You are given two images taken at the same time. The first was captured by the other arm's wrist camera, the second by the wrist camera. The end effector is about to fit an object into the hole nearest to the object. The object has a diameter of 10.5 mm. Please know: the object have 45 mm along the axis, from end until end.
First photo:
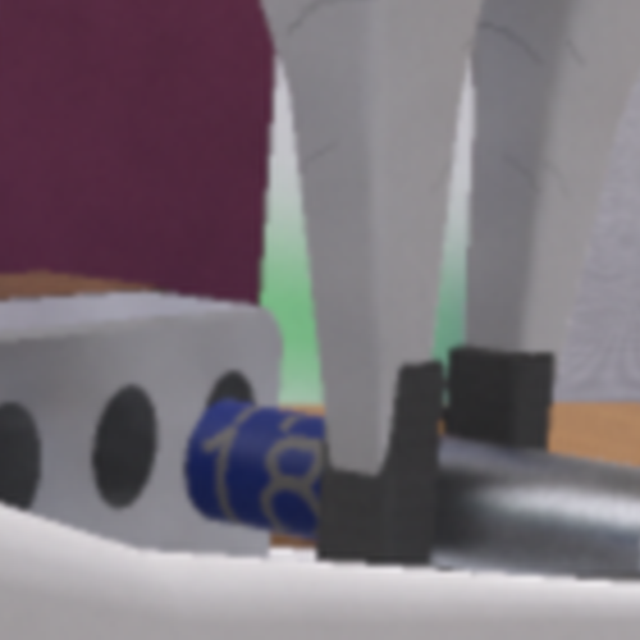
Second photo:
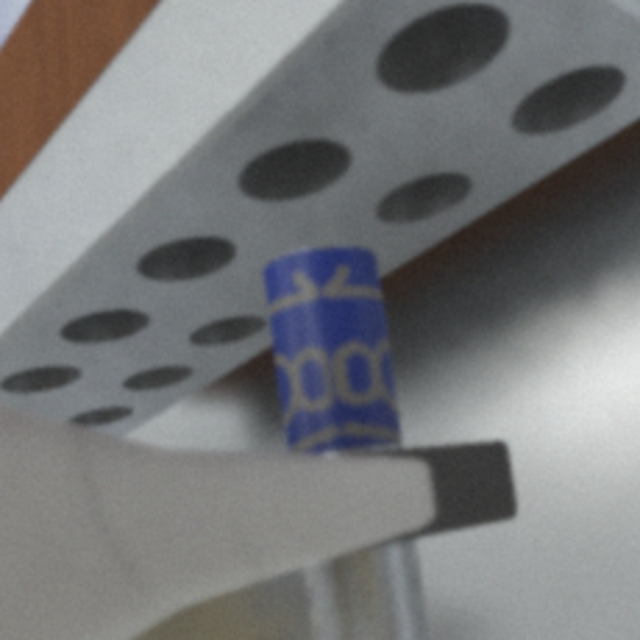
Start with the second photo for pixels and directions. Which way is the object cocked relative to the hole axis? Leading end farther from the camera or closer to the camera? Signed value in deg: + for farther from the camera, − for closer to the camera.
-5.6
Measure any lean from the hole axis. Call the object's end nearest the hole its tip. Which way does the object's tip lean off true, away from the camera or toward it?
Toward
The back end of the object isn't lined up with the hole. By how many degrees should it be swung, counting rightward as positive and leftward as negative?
+7.0°
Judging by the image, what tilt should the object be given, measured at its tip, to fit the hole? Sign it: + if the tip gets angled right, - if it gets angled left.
-7.0°
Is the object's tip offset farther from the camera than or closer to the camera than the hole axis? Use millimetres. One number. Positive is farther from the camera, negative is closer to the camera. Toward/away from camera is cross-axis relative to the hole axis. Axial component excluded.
-0.2
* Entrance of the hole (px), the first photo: x=125, y=447
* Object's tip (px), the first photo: x=218, y=460
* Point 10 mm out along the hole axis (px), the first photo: x=226, y=463
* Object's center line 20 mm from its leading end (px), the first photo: x=412, y=494
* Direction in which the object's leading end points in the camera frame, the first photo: [-0.85, -0.19, 0.49]
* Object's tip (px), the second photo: x=319, y=261
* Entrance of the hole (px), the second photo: x=295, y=172
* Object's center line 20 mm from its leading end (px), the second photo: x=349, y=476
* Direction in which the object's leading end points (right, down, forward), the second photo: [-0.14, -0.99, 0.03]
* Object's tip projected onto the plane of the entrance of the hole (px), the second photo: x=295, y=171
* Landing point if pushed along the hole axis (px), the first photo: x=127, y=445
